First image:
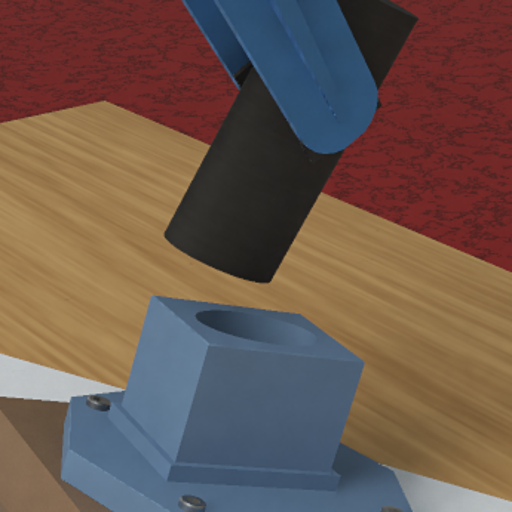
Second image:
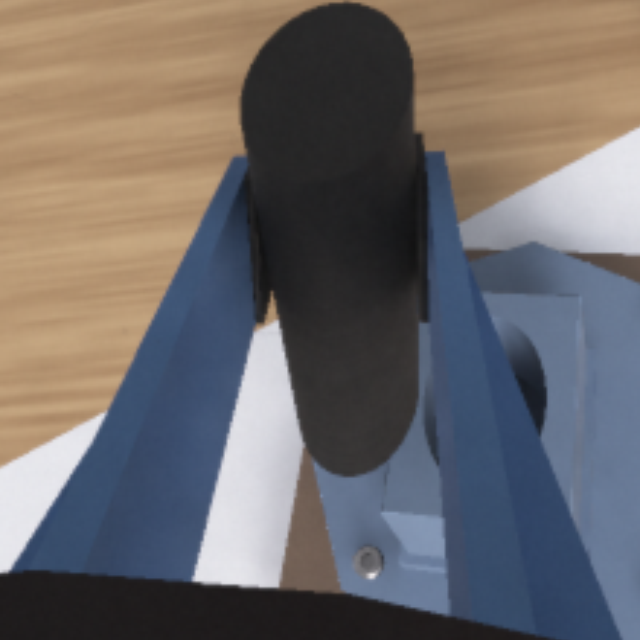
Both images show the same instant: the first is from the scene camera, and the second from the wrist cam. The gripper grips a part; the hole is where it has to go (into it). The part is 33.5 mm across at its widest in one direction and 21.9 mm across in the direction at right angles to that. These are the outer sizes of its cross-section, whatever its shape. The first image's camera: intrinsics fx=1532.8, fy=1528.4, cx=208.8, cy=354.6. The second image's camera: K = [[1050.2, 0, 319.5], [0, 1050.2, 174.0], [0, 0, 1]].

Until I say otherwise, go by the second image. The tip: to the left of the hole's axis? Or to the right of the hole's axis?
left

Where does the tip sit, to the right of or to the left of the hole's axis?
left
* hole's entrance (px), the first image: [257, 327]

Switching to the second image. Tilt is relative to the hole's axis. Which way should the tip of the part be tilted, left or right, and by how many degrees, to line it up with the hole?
Right, 11 degrees
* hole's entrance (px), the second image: [484, 400]
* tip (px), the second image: [358, 391]
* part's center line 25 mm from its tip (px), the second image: [350, 314]
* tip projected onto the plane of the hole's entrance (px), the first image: [207, 296]
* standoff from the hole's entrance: 11 mm
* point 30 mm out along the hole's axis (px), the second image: [463, 334]

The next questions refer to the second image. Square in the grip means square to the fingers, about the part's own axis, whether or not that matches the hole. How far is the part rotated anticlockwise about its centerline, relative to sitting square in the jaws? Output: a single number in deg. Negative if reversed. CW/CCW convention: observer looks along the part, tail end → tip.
-9

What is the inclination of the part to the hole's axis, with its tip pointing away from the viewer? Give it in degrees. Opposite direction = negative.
-5

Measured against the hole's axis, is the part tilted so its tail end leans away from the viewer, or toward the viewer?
away
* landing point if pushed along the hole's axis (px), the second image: [370, 412]
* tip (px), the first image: [218, 257]
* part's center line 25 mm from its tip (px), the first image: [263, 173]
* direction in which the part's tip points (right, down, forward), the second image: [0.08, 0.67, 0.74]
